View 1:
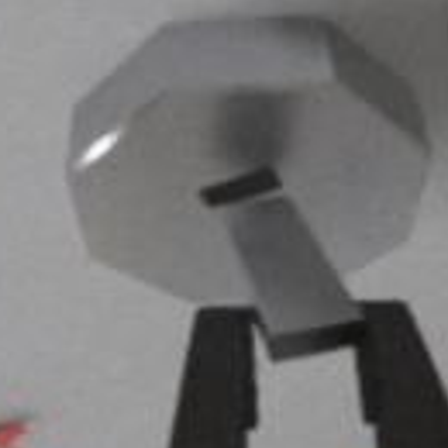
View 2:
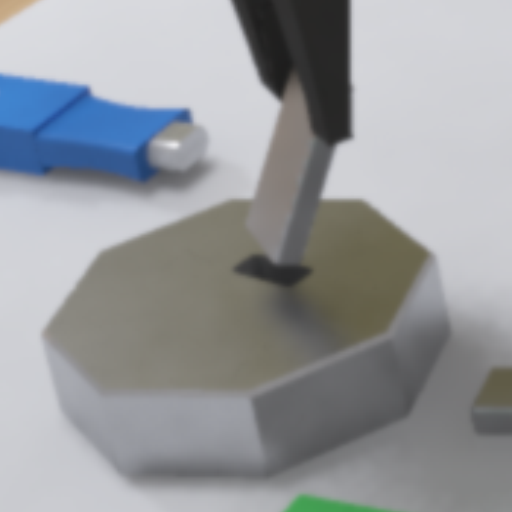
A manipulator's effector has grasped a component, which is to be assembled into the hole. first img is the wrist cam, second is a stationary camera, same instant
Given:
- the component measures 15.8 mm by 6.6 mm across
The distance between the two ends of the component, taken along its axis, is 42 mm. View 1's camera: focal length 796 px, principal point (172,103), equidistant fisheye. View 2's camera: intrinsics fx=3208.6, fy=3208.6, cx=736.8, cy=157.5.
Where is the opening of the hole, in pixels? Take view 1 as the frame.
(240,189)
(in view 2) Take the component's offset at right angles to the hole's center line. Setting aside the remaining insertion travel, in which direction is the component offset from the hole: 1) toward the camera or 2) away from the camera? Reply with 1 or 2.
1
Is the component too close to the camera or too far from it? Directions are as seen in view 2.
Too close
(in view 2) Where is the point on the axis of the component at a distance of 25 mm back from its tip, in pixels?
(304,139)
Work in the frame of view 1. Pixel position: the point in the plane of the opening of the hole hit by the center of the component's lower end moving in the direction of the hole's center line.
(250,187)
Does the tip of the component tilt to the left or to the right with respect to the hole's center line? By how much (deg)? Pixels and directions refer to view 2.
left, 25°
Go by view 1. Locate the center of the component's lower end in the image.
(253,213)
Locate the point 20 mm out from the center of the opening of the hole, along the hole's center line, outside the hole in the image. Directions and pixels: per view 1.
(245,270)
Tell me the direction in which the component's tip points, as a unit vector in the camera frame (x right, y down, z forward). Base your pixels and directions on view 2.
[-0.31, 0.85, 0.41]
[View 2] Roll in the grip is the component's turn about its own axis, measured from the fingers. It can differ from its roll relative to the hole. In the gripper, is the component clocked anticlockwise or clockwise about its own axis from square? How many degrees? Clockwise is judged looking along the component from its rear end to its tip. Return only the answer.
anticlockwise, 4°
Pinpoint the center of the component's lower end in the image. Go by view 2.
(272,245)
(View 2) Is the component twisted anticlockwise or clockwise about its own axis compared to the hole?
clockwise
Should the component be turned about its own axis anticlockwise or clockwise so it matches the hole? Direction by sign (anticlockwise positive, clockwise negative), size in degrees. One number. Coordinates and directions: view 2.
25
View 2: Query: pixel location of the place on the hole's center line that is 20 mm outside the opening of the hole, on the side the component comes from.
(253,185)
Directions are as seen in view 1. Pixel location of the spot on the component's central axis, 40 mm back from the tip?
(314,334)
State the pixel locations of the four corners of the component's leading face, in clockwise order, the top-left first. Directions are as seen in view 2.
(245,225), (271,225), (300,264), (274,264)
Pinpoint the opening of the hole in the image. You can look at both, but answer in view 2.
(272,270)
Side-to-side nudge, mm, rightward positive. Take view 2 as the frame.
-1.2 mm
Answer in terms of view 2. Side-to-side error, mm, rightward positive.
1.2 mm
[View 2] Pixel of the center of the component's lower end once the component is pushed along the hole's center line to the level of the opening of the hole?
(279,273)
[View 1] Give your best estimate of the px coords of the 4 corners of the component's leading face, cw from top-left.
(215,206), (288,195), (288,220), (217,231)
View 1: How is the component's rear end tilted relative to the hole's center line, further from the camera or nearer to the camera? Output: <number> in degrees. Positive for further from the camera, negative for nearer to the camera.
-22
